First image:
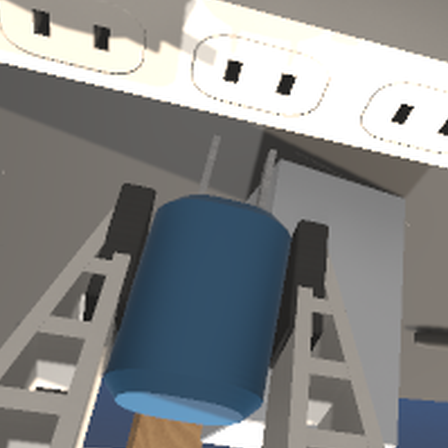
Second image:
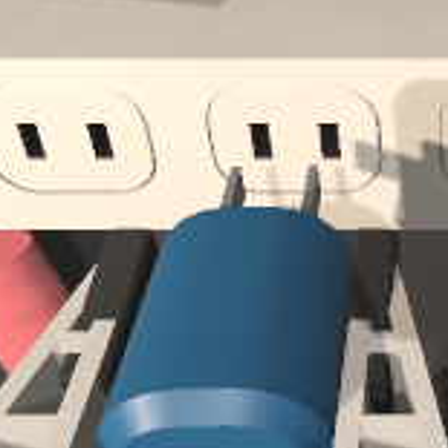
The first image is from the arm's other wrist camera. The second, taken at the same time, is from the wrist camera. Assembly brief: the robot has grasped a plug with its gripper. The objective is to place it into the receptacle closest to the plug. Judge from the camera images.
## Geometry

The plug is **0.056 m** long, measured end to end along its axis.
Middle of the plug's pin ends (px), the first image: [243, 148]
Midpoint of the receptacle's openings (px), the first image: [259, 78]
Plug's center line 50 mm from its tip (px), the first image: [188, 376]
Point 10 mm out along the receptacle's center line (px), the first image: [252, 112]
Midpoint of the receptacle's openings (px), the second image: [295, 141]
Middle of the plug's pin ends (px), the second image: [277, 179]
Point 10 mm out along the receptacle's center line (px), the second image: [286, 175]
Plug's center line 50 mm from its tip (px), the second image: [222, 431]
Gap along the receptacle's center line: 17 mm
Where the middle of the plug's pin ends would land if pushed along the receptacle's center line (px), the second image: [293, 121]
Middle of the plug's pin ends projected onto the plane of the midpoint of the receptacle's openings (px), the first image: [255, 89]

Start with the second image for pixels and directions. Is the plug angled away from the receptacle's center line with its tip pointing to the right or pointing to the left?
Left

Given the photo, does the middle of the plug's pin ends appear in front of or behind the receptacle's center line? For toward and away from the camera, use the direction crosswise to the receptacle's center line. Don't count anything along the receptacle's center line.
In front

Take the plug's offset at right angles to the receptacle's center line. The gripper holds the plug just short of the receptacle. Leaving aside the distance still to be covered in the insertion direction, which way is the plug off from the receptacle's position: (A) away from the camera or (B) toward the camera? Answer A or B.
B
